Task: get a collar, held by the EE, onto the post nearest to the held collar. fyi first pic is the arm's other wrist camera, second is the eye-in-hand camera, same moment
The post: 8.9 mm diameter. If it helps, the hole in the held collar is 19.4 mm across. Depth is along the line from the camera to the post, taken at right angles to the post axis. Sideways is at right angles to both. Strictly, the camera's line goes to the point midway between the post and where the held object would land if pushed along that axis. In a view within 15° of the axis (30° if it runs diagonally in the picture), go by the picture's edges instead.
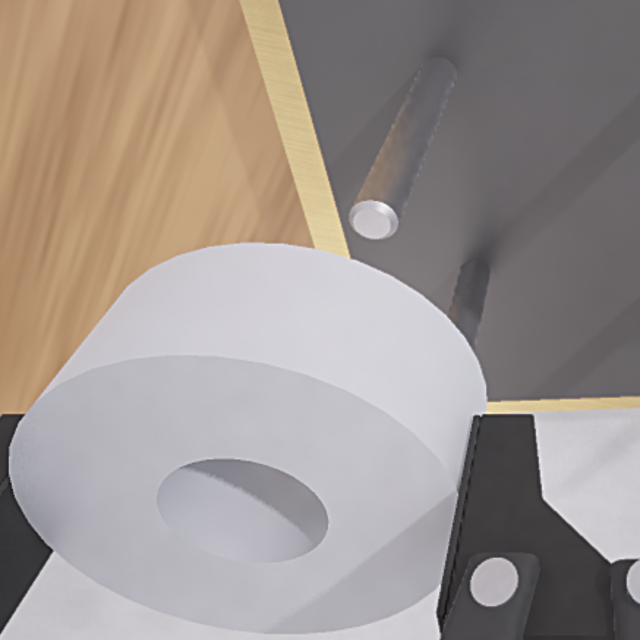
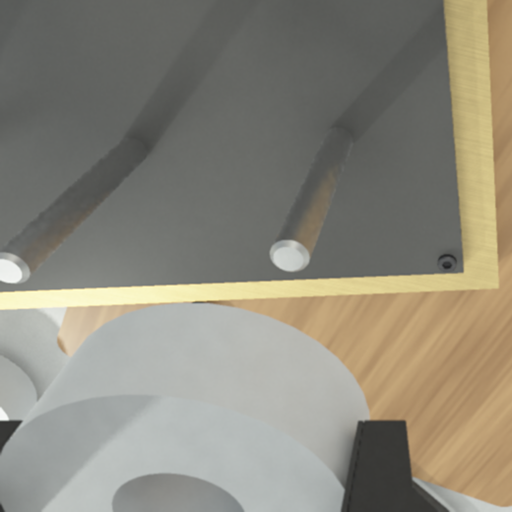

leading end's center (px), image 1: [298, 389]
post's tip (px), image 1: [371, 224]
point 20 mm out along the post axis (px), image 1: [336, 303]
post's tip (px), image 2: [288, 259]
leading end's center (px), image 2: [222, 414]
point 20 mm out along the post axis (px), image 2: [261, 321]
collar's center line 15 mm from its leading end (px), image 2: [186, 498]
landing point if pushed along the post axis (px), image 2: [283, 270]
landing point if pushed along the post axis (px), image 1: [377, 210]

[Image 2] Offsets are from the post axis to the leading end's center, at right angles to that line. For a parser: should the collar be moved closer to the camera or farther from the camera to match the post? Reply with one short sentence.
It should be moved closer to the camera.

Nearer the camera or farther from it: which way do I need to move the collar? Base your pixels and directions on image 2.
Nearer the camera.

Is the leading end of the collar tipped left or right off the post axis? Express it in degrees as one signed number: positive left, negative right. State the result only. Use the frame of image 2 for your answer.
0

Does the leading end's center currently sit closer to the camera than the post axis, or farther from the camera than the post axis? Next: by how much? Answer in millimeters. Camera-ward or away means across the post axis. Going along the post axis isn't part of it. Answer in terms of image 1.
closer, 3.5 mm

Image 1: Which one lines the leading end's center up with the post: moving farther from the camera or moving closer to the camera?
farther

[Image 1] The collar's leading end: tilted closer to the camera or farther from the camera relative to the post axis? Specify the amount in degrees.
0 degrees
